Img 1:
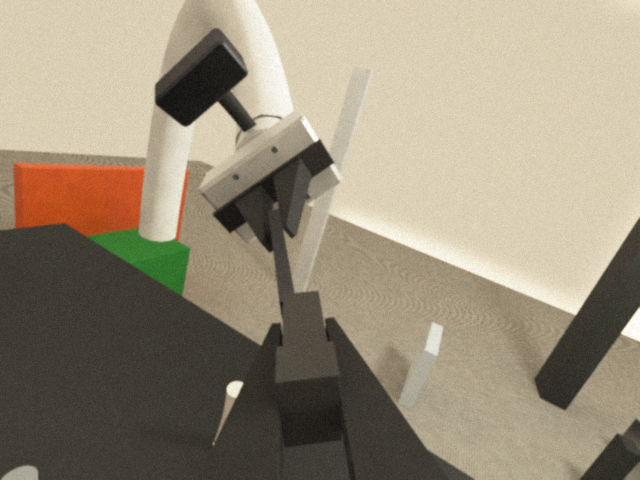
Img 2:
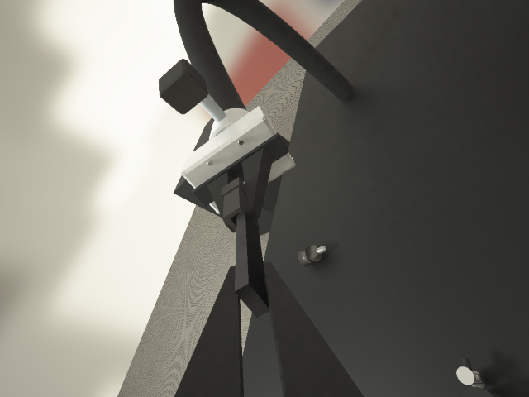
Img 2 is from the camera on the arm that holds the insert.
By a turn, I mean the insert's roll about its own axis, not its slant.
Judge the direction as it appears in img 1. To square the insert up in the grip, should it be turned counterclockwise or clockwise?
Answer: counterclockwise

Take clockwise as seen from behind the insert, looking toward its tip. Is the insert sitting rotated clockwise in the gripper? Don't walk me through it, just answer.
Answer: no

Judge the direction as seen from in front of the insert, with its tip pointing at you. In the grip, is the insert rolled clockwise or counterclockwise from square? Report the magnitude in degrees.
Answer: clockwise, 28 degrees
